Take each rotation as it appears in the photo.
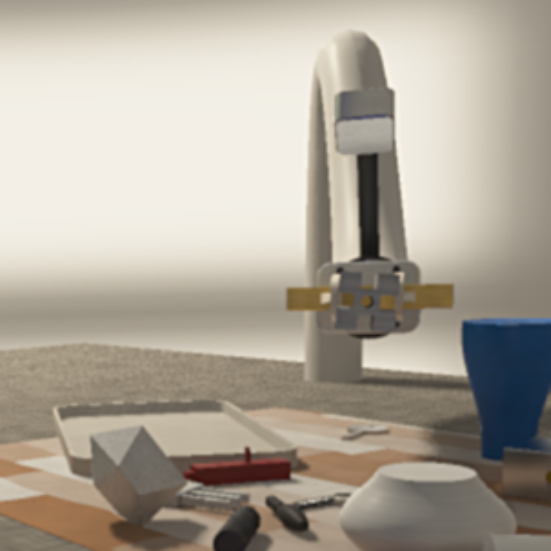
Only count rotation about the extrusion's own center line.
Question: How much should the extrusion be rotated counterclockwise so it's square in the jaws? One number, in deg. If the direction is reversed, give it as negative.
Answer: 5
